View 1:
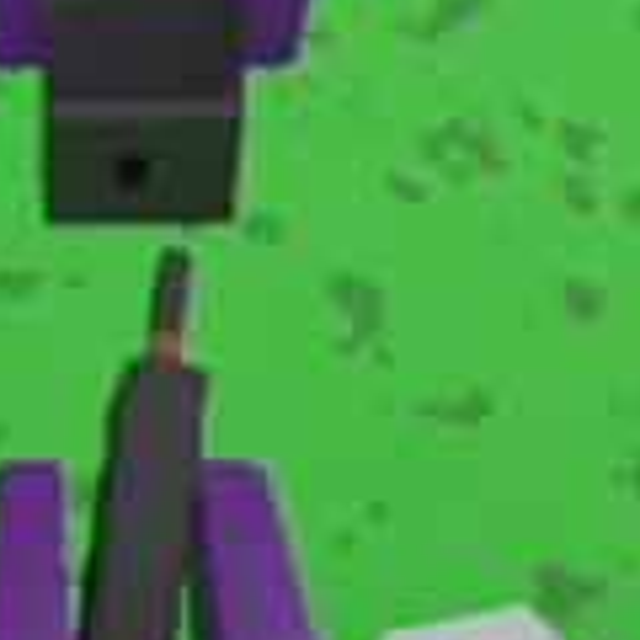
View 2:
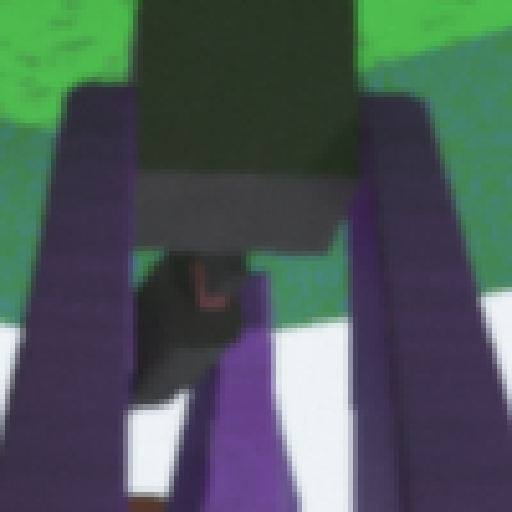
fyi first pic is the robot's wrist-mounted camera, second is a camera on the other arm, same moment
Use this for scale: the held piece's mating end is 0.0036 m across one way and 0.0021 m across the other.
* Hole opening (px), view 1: [132, 173]
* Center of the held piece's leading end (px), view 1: [173, 260]
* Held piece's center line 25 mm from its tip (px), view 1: [131, 584]
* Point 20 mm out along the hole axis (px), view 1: [137, 397]
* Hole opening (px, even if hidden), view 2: [215, 167]
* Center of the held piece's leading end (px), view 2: [235, 255]
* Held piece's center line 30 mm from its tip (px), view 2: [159, 342]
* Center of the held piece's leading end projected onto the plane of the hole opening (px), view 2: [250, 207]
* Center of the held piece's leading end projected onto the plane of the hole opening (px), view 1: [169, 146]
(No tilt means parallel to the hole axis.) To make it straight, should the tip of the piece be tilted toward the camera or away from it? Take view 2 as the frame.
The tip should be tilted 2° away from the camera.
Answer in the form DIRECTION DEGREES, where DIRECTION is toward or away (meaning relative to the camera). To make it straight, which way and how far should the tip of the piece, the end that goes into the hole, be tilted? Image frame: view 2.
away 2
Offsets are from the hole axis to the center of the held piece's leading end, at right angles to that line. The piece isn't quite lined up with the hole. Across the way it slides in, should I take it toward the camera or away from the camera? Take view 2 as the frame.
away
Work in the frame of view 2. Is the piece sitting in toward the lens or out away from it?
in
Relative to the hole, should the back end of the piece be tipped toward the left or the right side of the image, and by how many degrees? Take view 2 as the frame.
Toward the right side, 8 degrees
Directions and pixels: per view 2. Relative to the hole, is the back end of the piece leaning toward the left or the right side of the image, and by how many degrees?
Toward the left side, 8 degrees
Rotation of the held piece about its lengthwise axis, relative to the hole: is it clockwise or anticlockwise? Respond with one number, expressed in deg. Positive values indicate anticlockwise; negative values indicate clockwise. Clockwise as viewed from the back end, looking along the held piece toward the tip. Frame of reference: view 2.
-10
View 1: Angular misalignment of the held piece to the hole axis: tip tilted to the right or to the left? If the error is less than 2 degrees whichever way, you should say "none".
Right
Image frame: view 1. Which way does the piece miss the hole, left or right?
right
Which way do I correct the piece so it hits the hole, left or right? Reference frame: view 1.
left
